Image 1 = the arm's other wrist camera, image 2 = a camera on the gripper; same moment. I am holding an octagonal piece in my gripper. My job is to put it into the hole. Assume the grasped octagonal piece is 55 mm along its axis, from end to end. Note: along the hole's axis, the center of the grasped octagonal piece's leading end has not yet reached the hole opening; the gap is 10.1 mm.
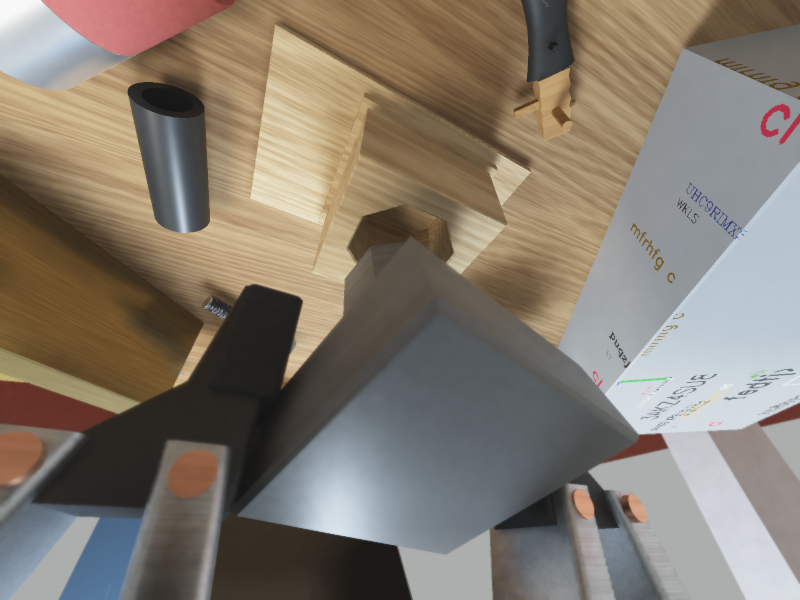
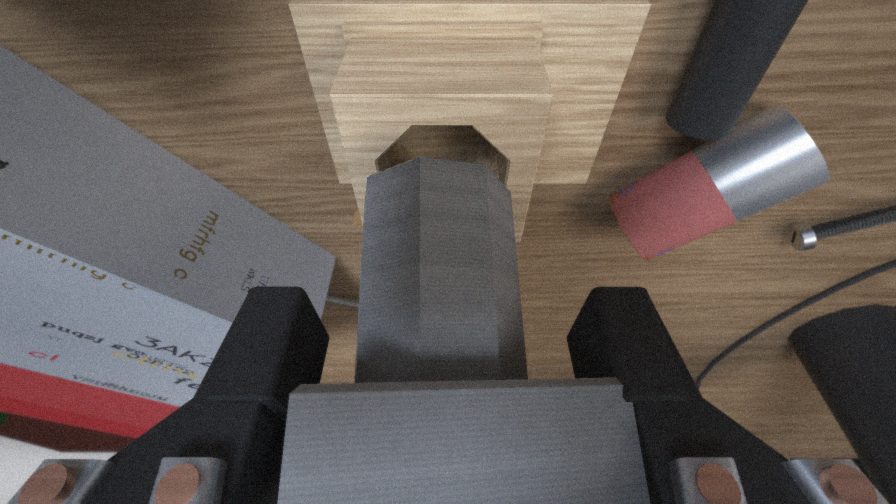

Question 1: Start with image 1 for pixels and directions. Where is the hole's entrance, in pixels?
(401, 251)

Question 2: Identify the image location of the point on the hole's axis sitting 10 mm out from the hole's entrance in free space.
(401, 275)

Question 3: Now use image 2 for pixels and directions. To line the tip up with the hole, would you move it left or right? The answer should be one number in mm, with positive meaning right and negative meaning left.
1.5

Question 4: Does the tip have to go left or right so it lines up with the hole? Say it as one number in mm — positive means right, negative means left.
1.5

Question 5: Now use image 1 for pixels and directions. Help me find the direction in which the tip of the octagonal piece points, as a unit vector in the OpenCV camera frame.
[-0.13, -0.54, 0.83]

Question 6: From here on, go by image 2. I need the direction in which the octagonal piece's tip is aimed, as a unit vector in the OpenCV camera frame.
[-0.02, -0.94, 0.34]

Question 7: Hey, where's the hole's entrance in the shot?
(442, 182)

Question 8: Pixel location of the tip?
(435, 195)

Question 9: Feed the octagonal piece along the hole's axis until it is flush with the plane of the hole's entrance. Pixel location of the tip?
(436, 165)

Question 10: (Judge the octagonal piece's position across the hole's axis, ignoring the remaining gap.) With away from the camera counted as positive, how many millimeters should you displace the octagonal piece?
5.1 mm

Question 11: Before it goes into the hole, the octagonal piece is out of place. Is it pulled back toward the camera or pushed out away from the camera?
Pulled back

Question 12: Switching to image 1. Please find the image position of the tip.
(397, 287)

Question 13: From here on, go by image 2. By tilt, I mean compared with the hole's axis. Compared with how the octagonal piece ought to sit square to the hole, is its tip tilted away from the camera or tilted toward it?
Toward it

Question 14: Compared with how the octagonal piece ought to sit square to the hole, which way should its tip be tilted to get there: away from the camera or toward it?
Away from the camera

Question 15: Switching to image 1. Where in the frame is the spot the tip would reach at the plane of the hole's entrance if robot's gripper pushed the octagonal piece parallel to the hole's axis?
(398, 263)

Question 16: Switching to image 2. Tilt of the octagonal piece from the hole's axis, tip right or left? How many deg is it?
left, 2°

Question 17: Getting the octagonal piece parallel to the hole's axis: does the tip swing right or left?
right

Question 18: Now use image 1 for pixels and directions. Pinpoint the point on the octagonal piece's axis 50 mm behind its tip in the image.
(436, 447)

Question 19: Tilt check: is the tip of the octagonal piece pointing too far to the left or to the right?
left

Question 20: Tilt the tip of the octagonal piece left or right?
Right
